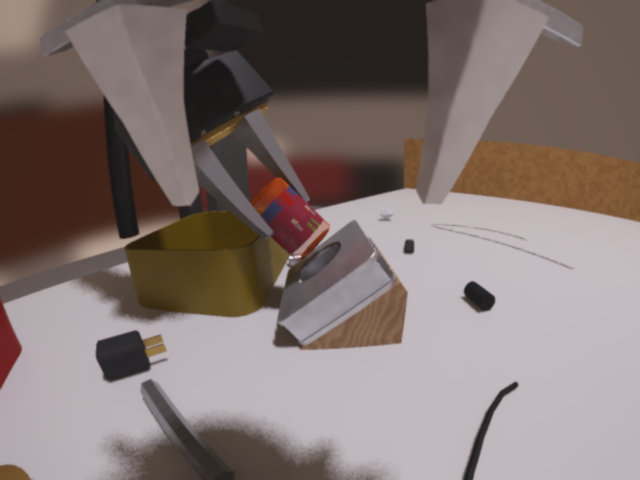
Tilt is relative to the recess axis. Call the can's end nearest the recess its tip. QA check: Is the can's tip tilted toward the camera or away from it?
The tip is tilted 5° toward the camera.
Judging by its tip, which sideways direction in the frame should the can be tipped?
Left
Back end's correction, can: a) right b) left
a
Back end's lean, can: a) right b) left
b
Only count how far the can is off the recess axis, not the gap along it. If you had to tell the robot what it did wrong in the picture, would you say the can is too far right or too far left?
I'd say it's too far right.
